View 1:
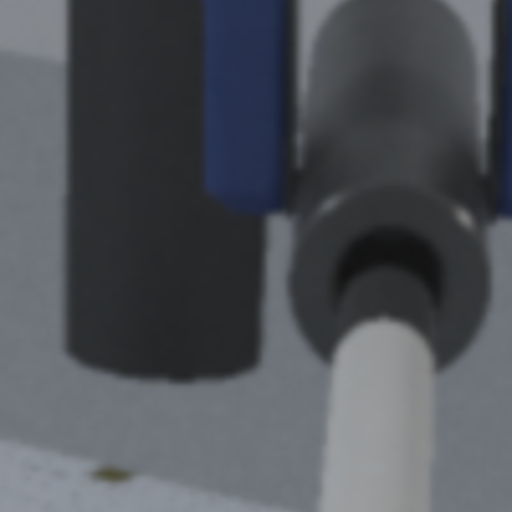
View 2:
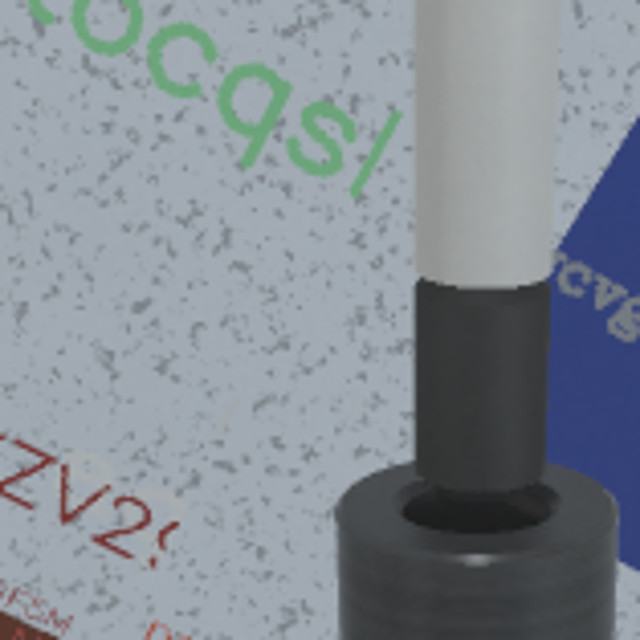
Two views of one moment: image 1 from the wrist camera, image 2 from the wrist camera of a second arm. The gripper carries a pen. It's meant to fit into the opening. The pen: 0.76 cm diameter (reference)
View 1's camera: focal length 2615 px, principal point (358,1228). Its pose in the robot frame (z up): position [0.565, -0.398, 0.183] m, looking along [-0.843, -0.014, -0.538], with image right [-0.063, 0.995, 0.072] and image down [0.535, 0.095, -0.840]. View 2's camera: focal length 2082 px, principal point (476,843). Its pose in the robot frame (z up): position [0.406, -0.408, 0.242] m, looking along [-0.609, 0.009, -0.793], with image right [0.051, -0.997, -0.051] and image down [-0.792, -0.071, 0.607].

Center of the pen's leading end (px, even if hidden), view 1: (387,310)
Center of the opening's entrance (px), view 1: (389,287)
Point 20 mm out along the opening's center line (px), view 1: (388,384)
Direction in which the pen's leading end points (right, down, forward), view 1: [0.03, -0.64, 0.77]
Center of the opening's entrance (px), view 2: (476,501)
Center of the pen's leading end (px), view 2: (479,484)
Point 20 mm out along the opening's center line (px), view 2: (476,144)
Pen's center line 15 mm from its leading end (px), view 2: (483,225)
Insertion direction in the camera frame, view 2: [0.00, 0.86, 0.51]
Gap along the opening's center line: 0.4 mm
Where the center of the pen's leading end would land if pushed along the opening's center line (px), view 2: (479,491)
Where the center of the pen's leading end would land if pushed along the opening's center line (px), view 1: (387,308)
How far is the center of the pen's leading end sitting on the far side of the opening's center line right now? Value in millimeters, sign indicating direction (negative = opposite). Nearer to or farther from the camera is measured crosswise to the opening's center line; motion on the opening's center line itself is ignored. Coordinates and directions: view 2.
1.7
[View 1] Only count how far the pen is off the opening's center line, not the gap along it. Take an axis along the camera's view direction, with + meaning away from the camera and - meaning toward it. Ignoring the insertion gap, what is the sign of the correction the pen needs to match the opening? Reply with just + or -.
-
